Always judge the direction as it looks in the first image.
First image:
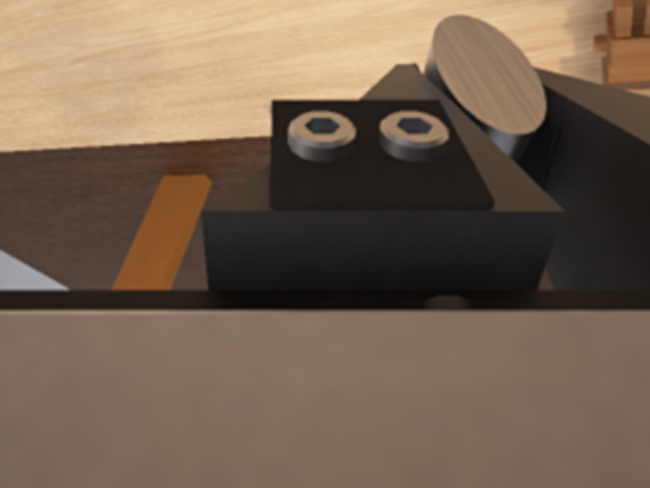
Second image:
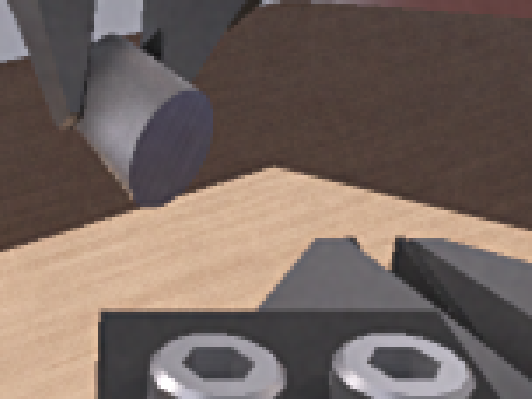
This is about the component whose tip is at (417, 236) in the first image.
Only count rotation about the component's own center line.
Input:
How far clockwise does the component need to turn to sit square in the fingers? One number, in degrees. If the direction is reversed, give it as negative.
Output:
14
